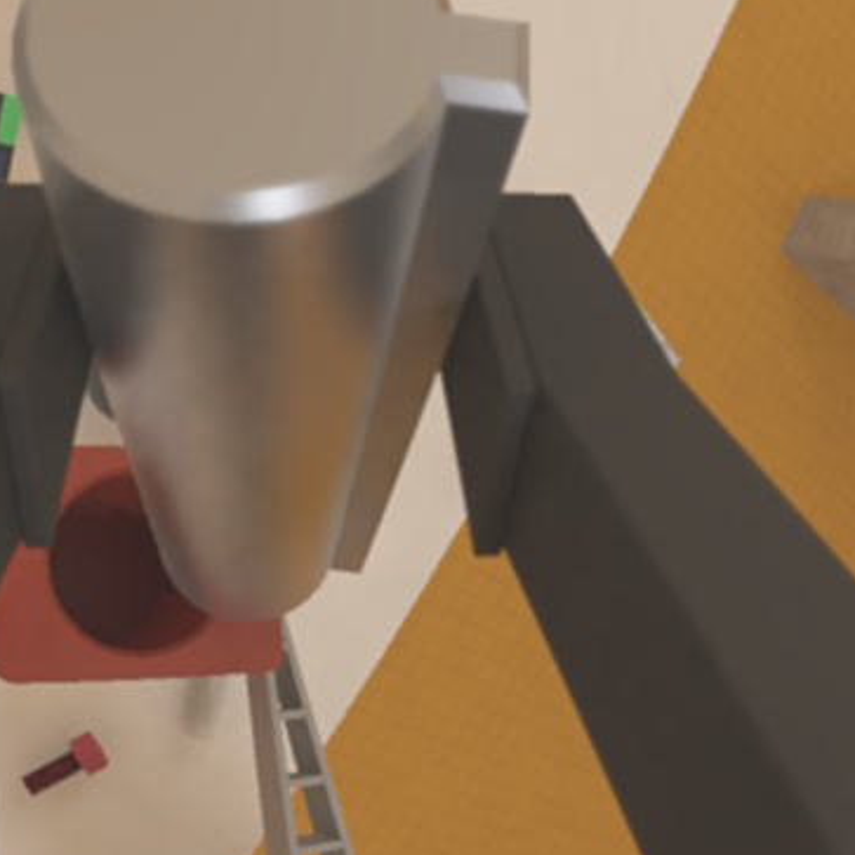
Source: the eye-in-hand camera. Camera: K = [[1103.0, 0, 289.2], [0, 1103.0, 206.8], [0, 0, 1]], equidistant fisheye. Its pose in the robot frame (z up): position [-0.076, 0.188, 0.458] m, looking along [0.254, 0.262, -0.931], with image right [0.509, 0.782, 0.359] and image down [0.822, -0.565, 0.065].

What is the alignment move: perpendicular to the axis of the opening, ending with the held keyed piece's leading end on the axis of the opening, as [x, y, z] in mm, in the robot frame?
[-8.5, -15.3, 1.0]
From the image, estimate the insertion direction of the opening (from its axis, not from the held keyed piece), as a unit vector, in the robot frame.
[0.34, -0.25, -0.91]
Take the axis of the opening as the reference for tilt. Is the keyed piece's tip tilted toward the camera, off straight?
No.
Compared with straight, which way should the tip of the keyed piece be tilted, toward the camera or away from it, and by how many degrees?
Toward the camera, 15°
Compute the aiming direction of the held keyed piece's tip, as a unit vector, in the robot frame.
[0.64, -0.10, -0.77]
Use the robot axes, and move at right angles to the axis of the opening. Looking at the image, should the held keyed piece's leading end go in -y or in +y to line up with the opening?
-y
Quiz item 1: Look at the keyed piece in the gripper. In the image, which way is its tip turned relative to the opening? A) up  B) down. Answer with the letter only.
B
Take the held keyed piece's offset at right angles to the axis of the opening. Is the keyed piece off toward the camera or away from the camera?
away from the camera
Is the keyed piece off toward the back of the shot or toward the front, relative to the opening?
Toward the back
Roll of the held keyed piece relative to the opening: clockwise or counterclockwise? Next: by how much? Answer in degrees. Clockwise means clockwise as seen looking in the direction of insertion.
clockwise, 13°
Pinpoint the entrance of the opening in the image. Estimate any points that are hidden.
(139, 562)
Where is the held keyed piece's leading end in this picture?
(247, 538)
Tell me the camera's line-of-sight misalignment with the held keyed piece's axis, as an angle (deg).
15°
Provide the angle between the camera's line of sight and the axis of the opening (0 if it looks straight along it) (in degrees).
13°
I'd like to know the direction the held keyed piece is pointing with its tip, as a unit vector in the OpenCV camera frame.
[-0.03, 0.53, 0.85]
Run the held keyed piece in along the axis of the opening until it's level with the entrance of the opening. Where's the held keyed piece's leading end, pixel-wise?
(236, 541)
